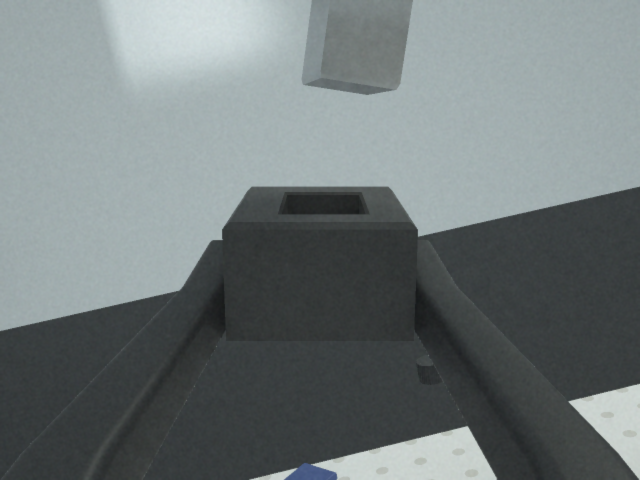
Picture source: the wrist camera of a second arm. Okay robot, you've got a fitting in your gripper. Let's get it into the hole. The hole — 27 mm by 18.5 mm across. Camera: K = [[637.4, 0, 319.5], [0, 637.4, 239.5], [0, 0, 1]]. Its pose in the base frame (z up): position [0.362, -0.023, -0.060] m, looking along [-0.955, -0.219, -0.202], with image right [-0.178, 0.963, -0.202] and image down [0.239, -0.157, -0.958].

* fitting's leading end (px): (346, 87)
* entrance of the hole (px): (323, 202)
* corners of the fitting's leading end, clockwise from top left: (302, 84), (321, 77), (396, 89), (367, 95)
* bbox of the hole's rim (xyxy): [280, 192, 366, 213]
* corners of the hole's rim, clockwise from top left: (287, 192), (359, 192), (366, 213), (280, 213)
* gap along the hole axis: 26.4 mm
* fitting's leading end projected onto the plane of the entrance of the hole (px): (345, 197)
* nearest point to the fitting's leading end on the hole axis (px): (323, 87)
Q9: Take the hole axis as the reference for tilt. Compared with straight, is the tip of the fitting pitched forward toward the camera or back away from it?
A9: The tip is pitched forward toward the camera.
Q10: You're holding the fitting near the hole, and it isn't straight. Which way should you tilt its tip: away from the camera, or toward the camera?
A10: away
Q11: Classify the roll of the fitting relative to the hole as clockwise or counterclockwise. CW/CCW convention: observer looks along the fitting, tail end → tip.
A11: counterclockwise
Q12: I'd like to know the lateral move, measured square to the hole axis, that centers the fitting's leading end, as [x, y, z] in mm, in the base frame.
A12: [7.8, -4.0, 0.8]
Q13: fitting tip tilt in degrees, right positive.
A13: -8
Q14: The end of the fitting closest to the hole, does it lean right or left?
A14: It leans left.
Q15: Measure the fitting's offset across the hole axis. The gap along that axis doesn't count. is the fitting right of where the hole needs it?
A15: yes
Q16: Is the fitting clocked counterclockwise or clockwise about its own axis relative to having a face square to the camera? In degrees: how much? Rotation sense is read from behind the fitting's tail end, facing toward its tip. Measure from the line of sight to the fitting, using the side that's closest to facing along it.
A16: counterclockwise, 12°
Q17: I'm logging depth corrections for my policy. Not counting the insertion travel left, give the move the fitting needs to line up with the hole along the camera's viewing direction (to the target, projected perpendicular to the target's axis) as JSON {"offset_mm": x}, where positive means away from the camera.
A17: {"offset_mm": -7.0}
